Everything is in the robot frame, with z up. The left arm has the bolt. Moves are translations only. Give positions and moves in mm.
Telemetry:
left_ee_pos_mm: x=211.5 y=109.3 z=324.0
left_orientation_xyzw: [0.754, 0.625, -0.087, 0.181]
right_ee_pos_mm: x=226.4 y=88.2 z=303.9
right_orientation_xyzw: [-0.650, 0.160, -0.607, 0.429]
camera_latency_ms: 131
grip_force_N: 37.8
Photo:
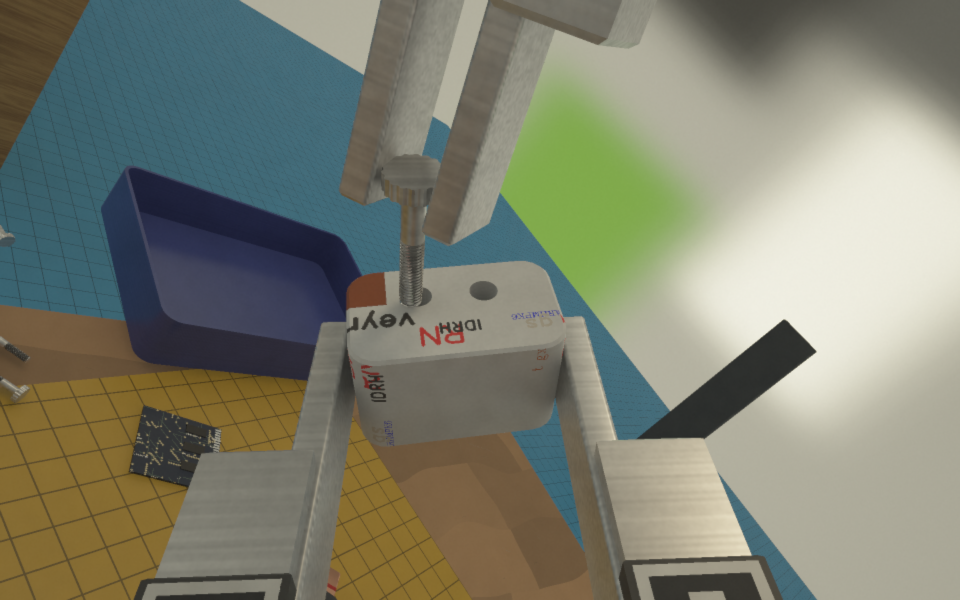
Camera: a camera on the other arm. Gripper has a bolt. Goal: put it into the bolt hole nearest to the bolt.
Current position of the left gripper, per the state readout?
x=211.5 y=109.3 z=324.0

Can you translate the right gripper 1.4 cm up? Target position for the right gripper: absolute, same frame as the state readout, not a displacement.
x=226.4 y=88.2 z=317.9
